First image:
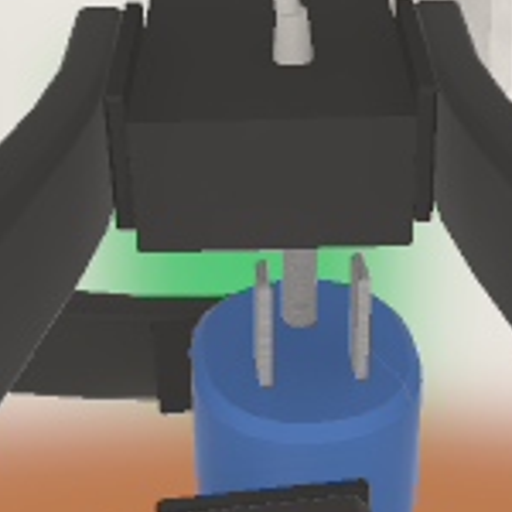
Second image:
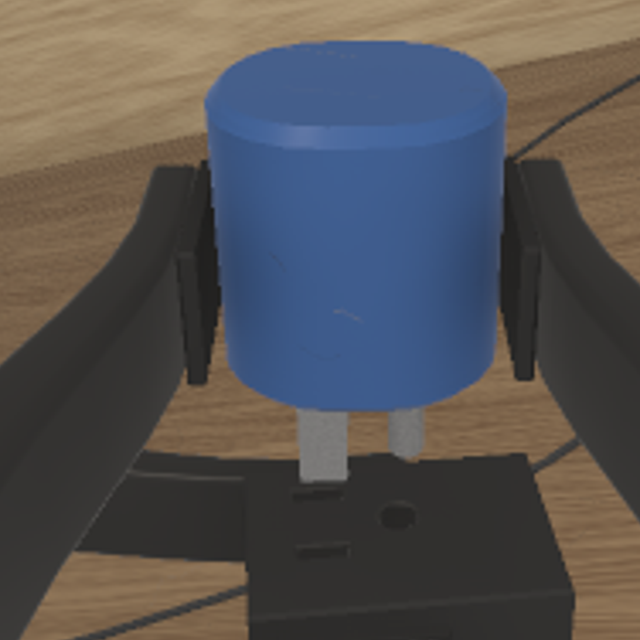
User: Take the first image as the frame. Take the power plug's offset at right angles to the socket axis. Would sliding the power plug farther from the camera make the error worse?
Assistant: Yes
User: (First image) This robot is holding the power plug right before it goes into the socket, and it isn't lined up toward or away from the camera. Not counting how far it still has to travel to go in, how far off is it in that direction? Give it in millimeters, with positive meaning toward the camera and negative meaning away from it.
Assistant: -1.3 mm
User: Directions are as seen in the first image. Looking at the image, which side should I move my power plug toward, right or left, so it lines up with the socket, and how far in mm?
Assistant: Left, 1.3 mm
